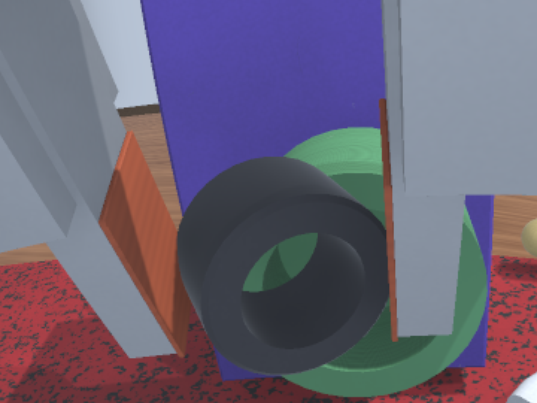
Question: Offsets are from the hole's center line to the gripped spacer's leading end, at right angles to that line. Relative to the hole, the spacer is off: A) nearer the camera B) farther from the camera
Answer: A
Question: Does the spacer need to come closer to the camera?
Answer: No.
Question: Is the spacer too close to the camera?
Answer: Yes.
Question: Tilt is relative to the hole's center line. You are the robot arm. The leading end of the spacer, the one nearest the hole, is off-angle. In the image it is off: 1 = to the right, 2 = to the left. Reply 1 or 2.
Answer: 2
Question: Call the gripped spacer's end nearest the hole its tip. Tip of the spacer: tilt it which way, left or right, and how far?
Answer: 26° to the right
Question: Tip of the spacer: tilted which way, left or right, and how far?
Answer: 26° to the left
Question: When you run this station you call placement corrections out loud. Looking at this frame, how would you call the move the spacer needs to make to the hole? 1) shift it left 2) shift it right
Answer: 2
